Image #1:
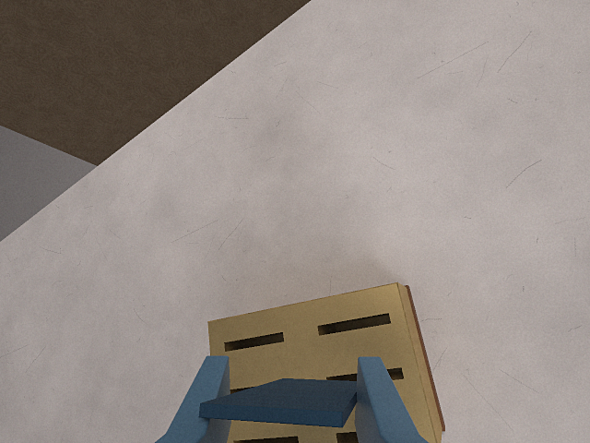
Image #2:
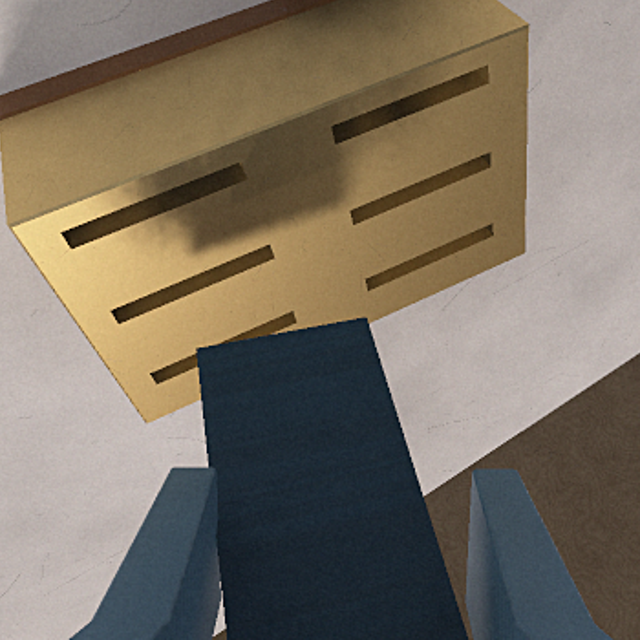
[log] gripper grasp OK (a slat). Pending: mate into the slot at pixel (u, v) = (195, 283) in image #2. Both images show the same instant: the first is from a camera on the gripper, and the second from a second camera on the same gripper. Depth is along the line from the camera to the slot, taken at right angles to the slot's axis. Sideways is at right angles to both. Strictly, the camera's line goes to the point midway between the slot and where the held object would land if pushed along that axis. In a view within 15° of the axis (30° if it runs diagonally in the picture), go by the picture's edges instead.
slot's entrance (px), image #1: (363, 378)
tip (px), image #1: (322, 383)
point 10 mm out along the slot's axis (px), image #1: (358, 381)
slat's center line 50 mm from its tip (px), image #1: (291, 401)
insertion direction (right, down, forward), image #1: [0.39, 0.23, 0.89]
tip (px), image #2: (283, 336)
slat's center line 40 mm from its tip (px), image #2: (330, 561)
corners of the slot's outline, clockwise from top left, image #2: (110, 310), (269, 243), (274, 258), (118, 324)
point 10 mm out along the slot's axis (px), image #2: (207, 319)
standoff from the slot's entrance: 19.2 mm
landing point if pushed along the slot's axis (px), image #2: (252, 267)
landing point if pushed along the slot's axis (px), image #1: (336, 376)
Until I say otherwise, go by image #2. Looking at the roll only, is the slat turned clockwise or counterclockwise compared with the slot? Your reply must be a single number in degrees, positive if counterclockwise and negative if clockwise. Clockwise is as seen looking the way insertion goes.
-10
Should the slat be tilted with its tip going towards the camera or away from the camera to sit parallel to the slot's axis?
away
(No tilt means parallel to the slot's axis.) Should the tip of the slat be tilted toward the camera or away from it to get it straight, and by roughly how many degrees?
Away from the camera, 3°
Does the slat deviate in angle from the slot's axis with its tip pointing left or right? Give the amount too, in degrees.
right, 10 deg
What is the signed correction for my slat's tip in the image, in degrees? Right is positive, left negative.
-10°
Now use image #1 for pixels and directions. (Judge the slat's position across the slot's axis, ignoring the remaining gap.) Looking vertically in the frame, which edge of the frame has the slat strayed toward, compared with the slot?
The top edge
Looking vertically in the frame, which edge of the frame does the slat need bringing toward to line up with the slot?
The bottom edge
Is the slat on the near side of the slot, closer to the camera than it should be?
No
